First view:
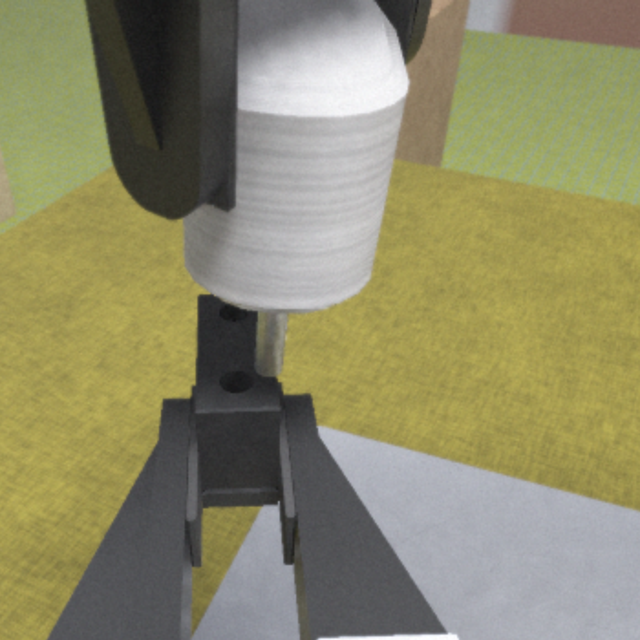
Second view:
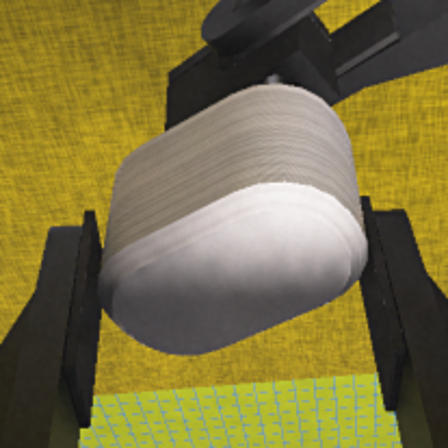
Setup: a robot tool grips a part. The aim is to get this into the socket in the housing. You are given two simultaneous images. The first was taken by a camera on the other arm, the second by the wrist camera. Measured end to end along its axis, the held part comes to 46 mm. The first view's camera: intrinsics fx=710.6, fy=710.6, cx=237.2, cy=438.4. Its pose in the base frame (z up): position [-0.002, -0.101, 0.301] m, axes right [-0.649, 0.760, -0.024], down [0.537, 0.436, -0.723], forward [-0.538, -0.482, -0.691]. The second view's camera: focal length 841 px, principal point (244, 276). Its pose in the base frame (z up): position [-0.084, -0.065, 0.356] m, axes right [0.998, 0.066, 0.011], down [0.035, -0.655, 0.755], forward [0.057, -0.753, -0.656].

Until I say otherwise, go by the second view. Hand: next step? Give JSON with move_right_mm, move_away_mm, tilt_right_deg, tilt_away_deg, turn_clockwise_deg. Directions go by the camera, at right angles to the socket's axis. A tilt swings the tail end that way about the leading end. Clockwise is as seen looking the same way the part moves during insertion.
{"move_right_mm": 3.6, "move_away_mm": 4.7, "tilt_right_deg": 1, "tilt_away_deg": 4, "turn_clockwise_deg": -6}

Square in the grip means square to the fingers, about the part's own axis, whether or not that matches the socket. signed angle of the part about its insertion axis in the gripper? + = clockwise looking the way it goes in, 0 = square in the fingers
-31°
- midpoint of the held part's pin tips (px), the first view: (270, 333)
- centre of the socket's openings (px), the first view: (235, 345)
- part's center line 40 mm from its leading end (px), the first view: (292, 76)
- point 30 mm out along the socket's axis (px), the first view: (229, 170)
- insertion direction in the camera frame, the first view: [0.02, 0.71, 0.70]
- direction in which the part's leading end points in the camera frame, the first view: [-0.04, 0.69, 0.72]
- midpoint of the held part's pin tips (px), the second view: (230, 108)
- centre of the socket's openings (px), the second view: (250, 121)
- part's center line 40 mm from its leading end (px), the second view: (229, 261)
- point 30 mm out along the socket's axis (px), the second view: (255, 235)
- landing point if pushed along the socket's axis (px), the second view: (230, 101)
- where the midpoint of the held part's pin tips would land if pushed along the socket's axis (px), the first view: (270, 343)

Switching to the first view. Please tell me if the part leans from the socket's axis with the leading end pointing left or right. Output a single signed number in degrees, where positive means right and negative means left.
-3

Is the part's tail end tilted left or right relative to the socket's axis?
right
